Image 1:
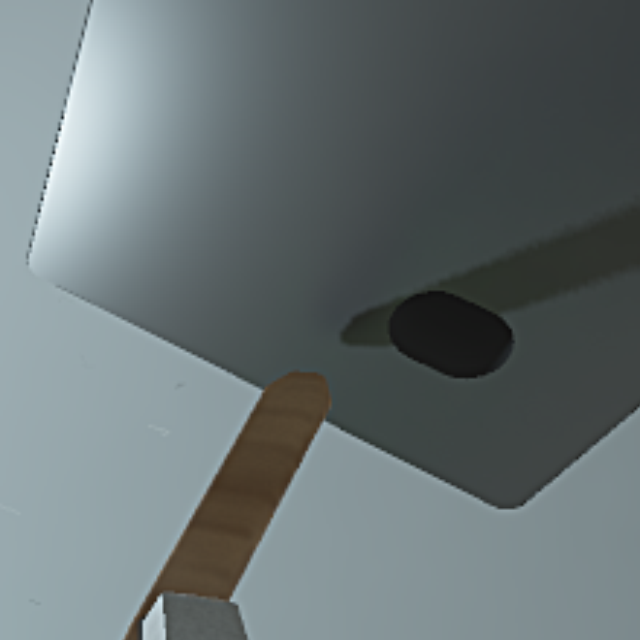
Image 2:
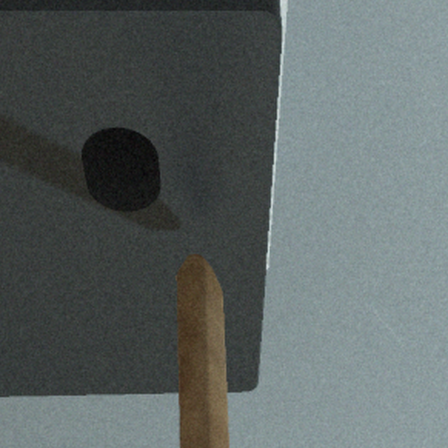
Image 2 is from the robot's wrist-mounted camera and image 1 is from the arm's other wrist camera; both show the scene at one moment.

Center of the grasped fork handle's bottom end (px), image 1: (306, 380)
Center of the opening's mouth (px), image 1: (449, 336)
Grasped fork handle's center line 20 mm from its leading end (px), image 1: (255, 474)
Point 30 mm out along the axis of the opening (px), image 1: (379, 486)
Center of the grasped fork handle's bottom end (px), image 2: (199, 265)
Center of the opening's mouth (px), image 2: (122, 171)
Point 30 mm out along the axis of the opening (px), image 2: (118, 336)
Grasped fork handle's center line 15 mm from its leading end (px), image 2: (201, 342)
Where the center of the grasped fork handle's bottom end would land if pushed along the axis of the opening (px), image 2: (198, 233)
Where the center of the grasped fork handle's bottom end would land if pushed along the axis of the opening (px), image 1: (321, 351)
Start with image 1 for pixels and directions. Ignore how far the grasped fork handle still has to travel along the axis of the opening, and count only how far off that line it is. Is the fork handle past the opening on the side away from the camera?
Yes
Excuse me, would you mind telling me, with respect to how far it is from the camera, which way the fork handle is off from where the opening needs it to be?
Too far from the camera
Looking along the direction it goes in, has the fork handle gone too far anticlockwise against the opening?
Yes
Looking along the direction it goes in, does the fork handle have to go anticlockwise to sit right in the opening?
No
